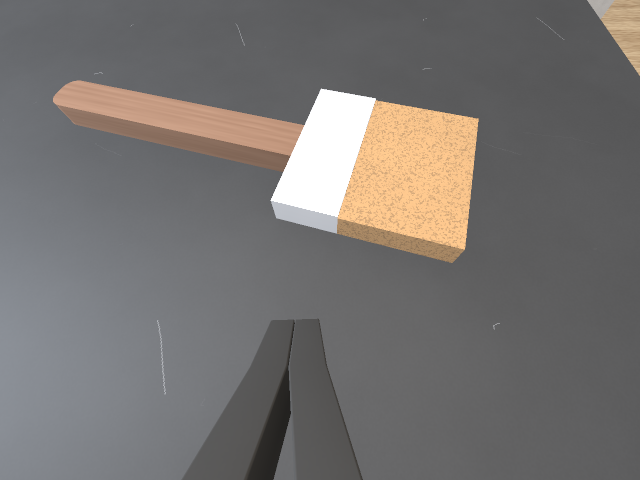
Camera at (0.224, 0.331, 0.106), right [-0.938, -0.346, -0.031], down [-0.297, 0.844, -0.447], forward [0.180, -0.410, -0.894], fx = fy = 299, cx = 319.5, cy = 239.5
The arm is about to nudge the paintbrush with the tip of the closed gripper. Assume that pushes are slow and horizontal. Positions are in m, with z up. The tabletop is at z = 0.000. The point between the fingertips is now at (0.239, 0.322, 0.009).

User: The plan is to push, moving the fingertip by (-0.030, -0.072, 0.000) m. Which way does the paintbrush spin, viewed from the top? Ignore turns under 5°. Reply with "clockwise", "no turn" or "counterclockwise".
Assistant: counterclockwise
